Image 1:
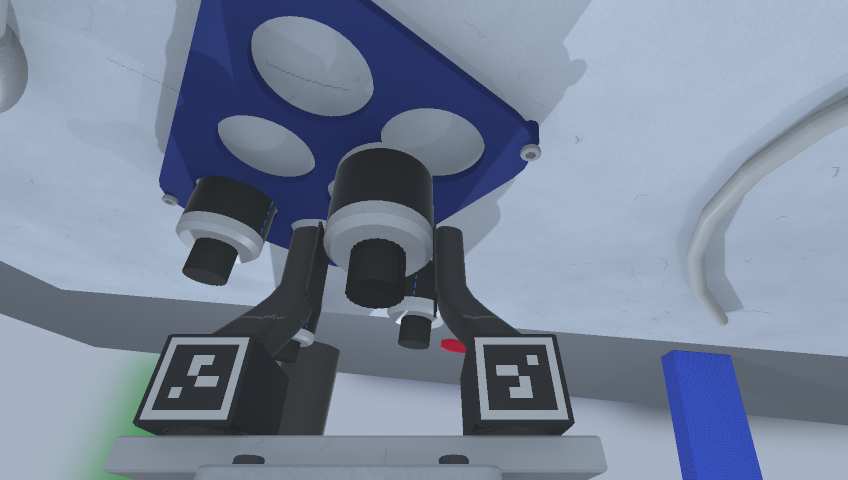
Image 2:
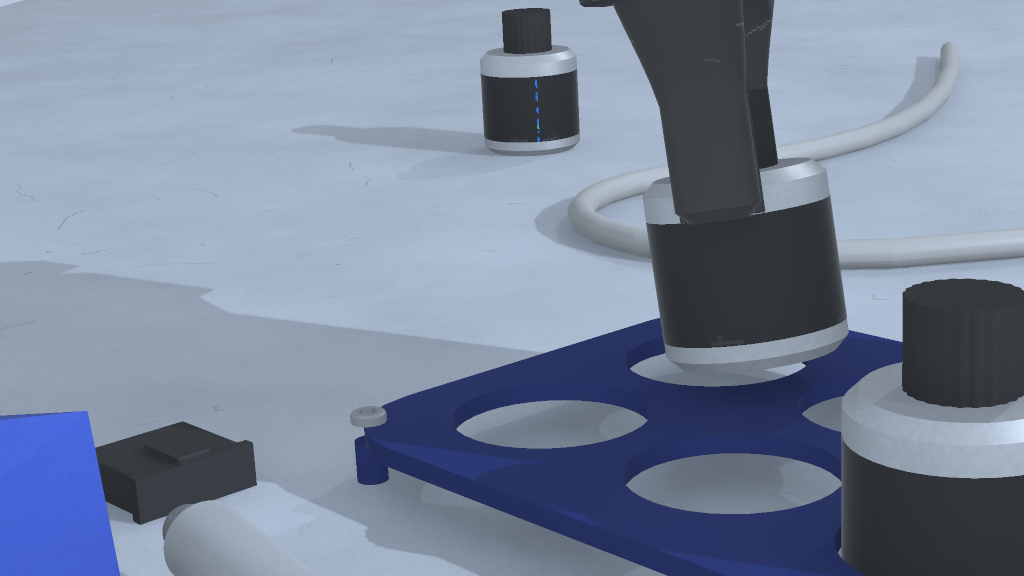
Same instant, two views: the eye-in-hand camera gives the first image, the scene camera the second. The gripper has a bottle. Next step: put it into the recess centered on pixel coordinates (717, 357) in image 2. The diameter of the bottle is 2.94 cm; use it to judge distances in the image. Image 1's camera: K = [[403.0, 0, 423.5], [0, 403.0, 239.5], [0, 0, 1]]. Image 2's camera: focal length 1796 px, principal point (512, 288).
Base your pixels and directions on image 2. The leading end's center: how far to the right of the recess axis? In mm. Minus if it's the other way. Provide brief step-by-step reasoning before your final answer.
Leading end at (758, 355), recess at (717, 357)
Gap along the axis ≈ 4.8 mm
Pushed straight in, it lands at (758, 383)
Its miss has a component of 41.4 px to the right
Scale that way ≈ 6.07 px/mm
Offset = 41.4 / 6.07 = 6.8 mm
Final answer: 6.8
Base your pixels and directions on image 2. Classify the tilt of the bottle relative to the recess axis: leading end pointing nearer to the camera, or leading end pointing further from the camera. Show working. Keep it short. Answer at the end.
If it were straight, the bottle would be seen about 73° from end-on
It's seen about 80° from end-on
Its tail end leans 80 - 73 = 7° further from the camera, so its leading end points nearer to the camera
Final answer: Nearer
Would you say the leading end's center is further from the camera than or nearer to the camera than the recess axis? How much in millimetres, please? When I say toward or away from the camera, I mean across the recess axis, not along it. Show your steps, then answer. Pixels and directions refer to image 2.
Image 2: leading end at (758, 355), recess at (717, 357)
Image 1: leading end at (385, 175), recess at (431, 149)
Let g be the gap along the axis, d the offset away from image 2's camera, and s the offset to the right in image 2
s ≈ 6.8 mm
In image 2 it looks 0.1 mm out along the axis: 0.95 g + 0.3 d = 0.1
In image 1 it looks -13.1 mm across the axis (right is positive): 0.98 d + 0.18 s = -13.1
Solving: g = 4.7 mm, d = -14.6 mm
Final answer: 14.6 mm nearer
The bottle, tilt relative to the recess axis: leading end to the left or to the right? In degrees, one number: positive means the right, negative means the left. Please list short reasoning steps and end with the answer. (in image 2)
Leading end at (758, 355)
20 mm back along its center line: (740, 233)
If it were straight, that would be at (756, 235)
The difference has a component of 15.4 px to the left
At about 6.34 px/mm, that's 15.4 / 6.34 = 2.4 mm
Its tail end leans asin(2.4 / 20) = 7° that way, so its leading end points to the right
Final answer: 7
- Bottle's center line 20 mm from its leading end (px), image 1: (380, 225)
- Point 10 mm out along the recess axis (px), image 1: (427, 176)
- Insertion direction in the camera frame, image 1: [0.11, -0.86, 0.50]
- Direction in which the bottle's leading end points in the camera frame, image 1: [0.00, -0.79, 0.61]
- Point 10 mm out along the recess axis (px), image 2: (715, 300)
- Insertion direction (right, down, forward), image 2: [0.05, 0.96, 0.26]
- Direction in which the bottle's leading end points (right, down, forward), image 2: [0.16, 0.98, 0.12]
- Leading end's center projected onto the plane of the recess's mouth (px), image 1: (387, 164)
